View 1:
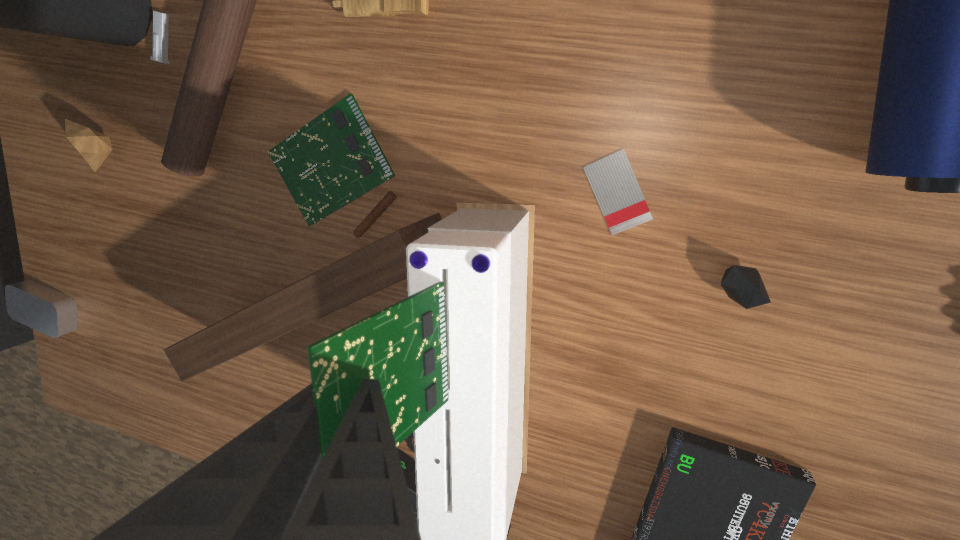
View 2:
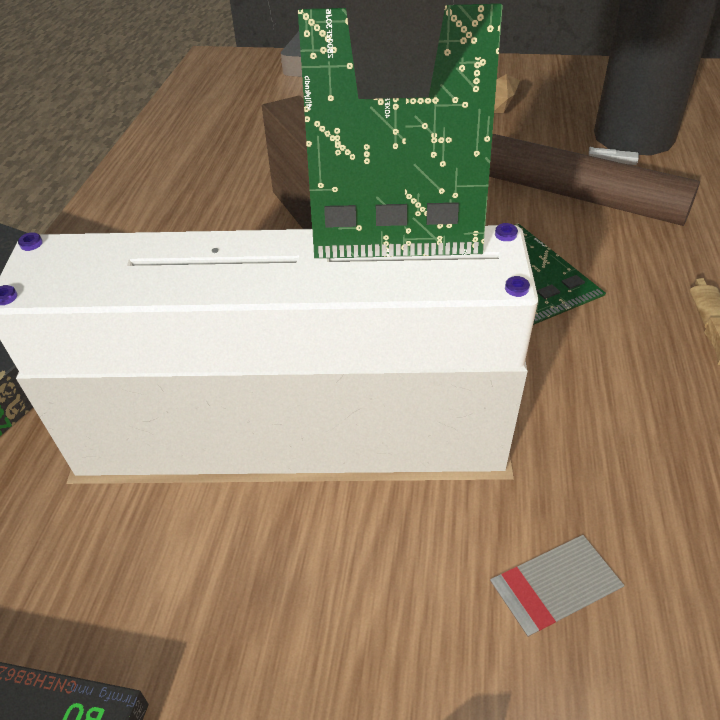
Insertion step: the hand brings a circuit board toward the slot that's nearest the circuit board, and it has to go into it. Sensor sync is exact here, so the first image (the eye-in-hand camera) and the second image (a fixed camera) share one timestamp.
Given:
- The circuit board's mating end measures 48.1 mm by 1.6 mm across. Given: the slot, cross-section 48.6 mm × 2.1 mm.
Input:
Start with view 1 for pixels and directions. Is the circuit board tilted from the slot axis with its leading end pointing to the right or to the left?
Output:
Right
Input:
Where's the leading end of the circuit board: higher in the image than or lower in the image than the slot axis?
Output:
Lower
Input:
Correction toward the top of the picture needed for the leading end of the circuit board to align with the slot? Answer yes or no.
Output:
Yes
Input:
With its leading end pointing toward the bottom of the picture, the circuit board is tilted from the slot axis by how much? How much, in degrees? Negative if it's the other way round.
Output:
0
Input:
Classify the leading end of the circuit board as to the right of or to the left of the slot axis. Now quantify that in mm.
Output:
Left, 0.1 mm
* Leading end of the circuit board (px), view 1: (444,342)
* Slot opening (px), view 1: (445,331)
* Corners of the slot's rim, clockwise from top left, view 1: (441,269), (446,269), (448,389), (443,388)
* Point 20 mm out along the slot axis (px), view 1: (428,353)
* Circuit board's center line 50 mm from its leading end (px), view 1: (355,404)
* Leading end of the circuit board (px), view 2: (398,255)
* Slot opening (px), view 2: (413,257)
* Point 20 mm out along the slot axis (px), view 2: (415,199)
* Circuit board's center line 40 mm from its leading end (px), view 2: (399,112)
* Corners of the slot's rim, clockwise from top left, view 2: (329,256), (498,253), (499,257), (328,261)
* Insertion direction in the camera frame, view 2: [0.03, 0.66, 0.75]
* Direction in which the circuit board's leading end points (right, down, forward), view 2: [0.02, 0.83, 0.56]
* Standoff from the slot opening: 0.5 mm
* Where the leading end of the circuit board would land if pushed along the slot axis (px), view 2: (398,257)
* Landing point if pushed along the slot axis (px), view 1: (445,341)
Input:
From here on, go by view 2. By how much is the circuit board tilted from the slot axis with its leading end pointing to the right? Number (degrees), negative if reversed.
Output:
+1
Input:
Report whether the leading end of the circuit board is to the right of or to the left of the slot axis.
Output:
Left
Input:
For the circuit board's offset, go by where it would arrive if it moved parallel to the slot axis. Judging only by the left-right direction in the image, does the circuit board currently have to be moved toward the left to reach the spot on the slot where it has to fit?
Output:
No
